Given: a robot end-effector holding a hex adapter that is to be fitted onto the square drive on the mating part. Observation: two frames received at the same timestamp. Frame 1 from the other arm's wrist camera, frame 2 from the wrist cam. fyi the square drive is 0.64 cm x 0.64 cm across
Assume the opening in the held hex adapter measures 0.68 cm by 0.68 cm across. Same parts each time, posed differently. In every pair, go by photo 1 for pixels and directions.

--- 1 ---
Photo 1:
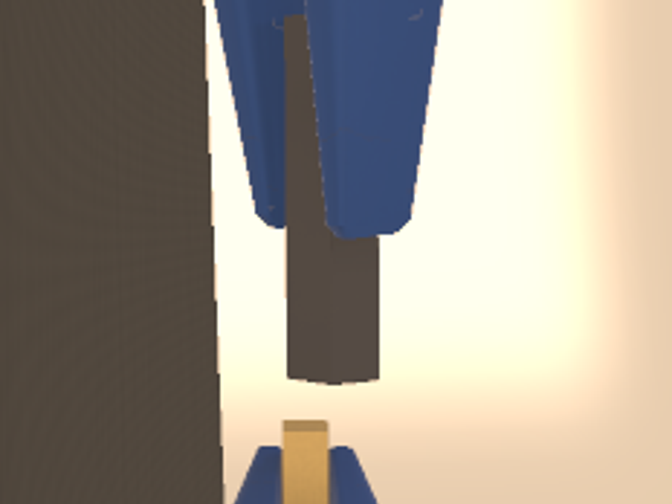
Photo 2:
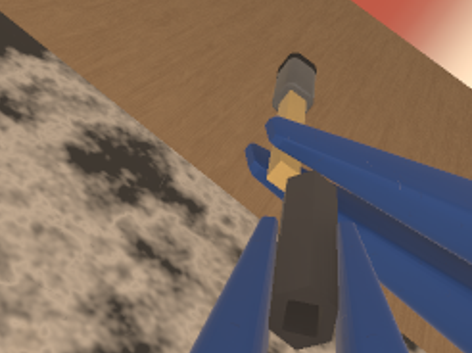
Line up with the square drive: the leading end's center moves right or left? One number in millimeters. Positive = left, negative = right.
3.9
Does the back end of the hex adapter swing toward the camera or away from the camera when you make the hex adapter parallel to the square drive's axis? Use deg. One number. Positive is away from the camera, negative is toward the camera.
0.0
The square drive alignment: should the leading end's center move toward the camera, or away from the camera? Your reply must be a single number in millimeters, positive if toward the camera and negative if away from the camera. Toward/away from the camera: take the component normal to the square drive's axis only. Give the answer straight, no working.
-5.7
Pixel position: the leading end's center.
(333, 374)
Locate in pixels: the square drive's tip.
(305, 426)
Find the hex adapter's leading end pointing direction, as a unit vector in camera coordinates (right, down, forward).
[0.01, 1.00, 0.01]

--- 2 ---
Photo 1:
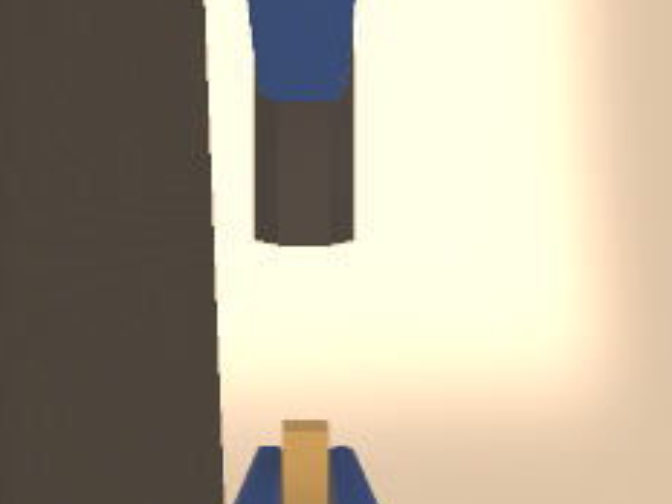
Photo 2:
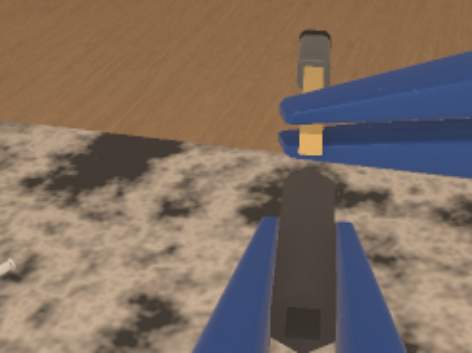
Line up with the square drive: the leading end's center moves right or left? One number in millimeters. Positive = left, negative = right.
0.0
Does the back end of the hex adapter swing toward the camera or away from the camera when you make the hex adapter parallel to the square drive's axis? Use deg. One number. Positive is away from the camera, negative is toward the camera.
0.0
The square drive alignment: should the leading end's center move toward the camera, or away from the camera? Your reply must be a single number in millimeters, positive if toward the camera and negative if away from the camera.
0.0
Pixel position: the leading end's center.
(304, 241)
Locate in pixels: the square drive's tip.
(305, 426)
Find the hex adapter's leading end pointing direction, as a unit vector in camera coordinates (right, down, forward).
[0.01, 1.00, 0.01]

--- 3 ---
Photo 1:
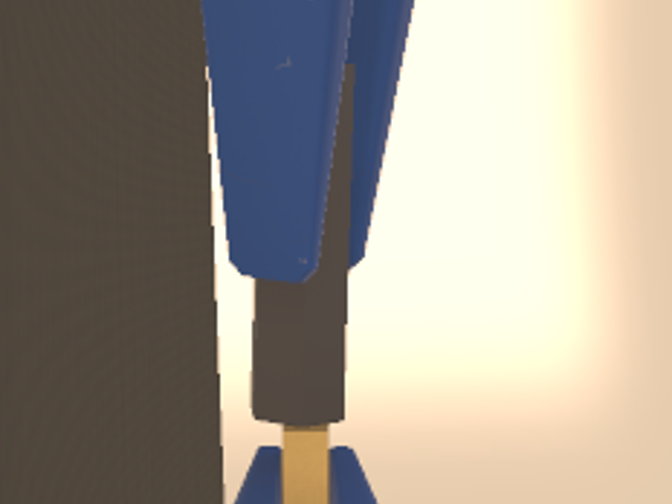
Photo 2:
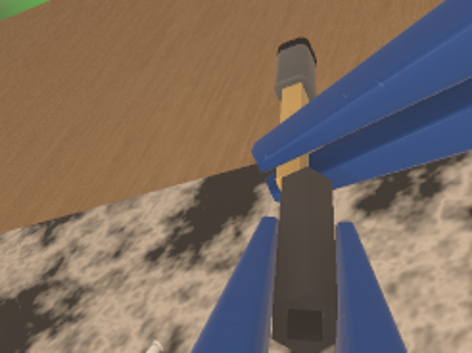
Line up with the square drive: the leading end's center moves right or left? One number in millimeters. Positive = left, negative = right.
-1.3
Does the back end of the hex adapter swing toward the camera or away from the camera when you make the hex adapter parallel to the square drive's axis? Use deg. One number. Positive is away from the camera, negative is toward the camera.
0.7
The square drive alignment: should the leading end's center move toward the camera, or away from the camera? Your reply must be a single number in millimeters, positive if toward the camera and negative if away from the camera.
-3.2
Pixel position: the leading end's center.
(296, 414)
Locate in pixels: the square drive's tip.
(305, 426)
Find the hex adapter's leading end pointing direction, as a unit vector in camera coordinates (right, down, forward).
[-0.03, 1.00, 0.02]
